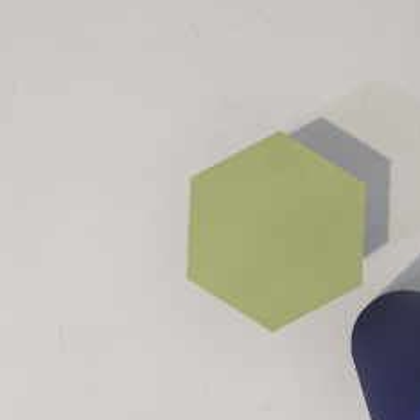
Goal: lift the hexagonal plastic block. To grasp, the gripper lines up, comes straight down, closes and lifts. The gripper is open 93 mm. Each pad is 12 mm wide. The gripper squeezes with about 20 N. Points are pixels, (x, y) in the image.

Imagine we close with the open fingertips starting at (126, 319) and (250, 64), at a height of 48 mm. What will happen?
The fingers miss it, and close on air.
